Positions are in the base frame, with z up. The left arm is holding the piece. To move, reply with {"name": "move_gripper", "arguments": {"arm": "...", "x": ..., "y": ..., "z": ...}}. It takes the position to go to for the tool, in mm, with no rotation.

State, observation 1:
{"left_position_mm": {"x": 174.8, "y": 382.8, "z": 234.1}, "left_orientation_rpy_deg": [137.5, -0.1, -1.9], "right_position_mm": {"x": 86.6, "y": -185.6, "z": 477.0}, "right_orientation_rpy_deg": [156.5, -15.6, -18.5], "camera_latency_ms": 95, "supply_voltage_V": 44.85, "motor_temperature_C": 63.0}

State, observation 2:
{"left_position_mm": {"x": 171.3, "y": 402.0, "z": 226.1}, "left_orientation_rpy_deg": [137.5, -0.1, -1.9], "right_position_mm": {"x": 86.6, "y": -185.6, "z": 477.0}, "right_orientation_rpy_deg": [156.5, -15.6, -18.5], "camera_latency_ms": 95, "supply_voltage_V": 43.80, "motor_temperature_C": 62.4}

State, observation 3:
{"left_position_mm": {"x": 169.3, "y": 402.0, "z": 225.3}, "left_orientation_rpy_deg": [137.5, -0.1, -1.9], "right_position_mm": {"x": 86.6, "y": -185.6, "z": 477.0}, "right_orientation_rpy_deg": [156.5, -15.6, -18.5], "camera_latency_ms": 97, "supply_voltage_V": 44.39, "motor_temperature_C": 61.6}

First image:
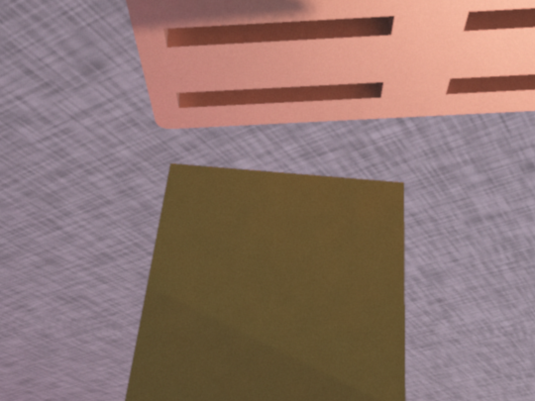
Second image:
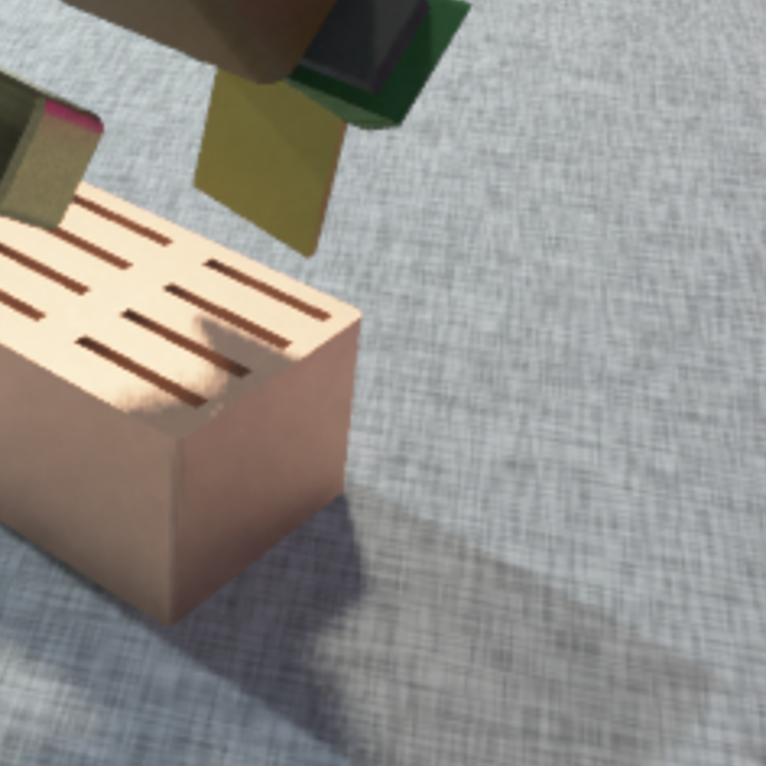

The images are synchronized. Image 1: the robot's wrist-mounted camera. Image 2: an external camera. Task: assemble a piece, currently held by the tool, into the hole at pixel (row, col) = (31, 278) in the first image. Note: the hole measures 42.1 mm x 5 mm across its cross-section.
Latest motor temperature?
61.6 C
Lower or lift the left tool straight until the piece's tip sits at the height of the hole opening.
{"name": "move_gripper", "arguments": {"arm": "left", "x": 169.3, "y": 402.0, "z": 199.1}}
